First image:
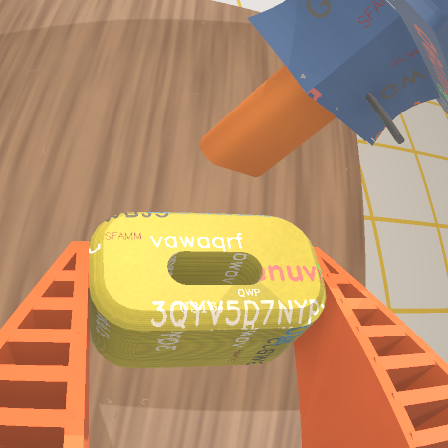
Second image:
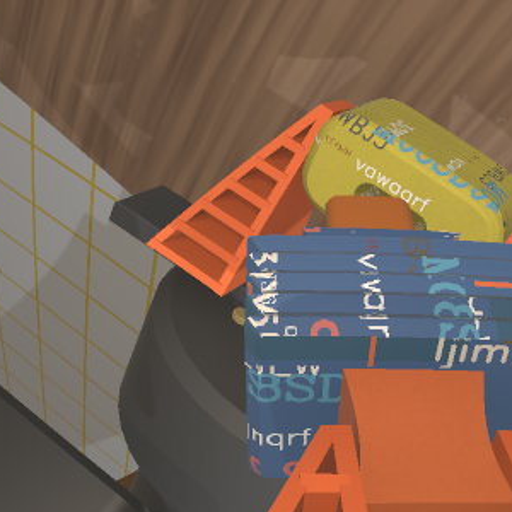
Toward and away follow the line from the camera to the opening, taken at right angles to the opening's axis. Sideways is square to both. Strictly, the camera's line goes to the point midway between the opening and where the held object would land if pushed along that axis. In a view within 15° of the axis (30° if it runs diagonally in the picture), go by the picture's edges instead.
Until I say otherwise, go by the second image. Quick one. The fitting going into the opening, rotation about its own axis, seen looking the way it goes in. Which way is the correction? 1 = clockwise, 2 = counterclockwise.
1

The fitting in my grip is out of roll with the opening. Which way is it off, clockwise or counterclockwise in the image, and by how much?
Counterclockwise, by 19°.

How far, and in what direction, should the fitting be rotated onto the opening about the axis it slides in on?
19 degrees clockwise

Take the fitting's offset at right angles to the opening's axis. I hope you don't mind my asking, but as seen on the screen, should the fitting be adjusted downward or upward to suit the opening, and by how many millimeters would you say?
Downward, 7.3 mm

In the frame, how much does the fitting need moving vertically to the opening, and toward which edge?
7.3 mm, toward the bottom edge

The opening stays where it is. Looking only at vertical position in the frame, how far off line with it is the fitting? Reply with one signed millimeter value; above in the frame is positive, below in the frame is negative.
+7.3 mm

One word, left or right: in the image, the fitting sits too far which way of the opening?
right

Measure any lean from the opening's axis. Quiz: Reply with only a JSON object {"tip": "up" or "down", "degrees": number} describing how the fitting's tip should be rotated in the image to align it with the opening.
{"tip": "down", "degrees": 10}

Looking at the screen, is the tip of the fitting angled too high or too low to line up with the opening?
Too high

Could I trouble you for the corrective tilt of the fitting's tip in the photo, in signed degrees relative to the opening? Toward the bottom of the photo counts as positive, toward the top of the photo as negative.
+10°

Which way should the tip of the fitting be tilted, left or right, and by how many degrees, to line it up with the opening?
Right, 31 degrees
